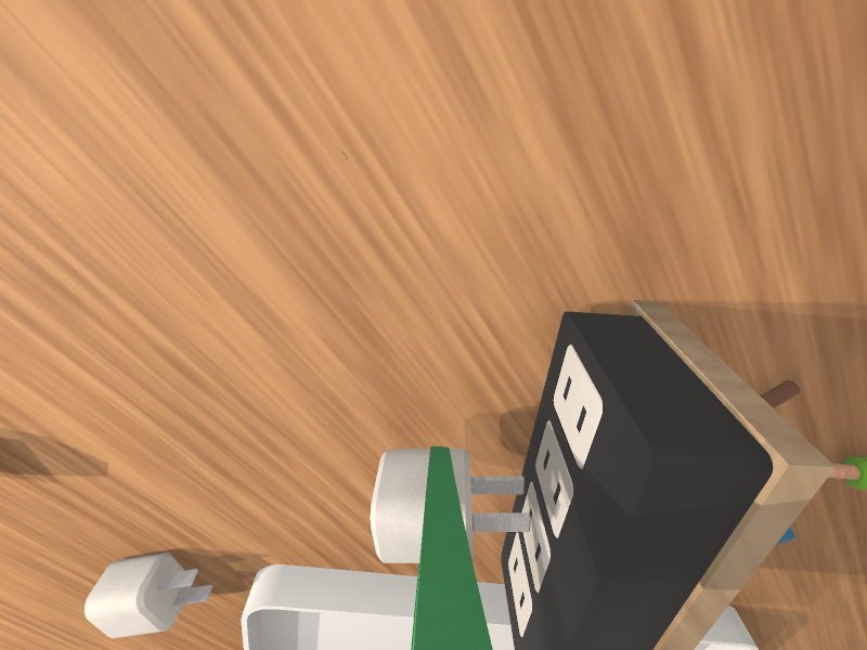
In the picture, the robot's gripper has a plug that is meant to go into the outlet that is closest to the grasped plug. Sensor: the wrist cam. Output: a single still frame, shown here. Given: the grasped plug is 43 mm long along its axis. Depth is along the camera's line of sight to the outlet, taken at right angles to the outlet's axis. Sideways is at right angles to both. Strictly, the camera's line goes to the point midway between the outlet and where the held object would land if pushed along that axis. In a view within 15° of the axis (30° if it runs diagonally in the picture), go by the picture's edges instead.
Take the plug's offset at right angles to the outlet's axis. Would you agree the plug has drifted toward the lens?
Yes
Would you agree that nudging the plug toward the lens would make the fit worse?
Yes
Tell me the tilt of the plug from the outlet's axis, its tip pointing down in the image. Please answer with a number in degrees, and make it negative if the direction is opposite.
-3
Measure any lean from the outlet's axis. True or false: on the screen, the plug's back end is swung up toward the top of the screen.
False
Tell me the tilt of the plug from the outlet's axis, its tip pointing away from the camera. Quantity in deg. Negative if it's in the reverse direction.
-8
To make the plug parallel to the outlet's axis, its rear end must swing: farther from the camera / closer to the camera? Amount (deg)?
closer, 8°
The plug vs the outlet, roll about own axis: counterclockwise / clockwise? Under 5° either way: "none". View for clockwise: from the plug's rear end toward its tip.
none
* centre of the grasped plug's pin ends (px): [526, 503]
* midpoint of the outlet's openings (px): [551, 475]
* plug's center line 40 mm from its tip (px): [391, 503]
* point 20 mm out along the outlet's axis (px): [486, 473]
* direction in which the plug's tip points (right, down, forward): [1.00, -0.03, -0.07]
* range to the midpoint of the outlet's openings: 14.1 cm
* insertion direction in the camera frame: [1.00, 0.06, 0.05]
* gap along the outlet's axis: 9 mm
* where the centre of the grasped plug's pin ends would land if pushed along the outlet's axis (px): [555, 504]
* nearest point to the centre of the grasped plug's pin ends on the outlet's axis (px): [523, 474]
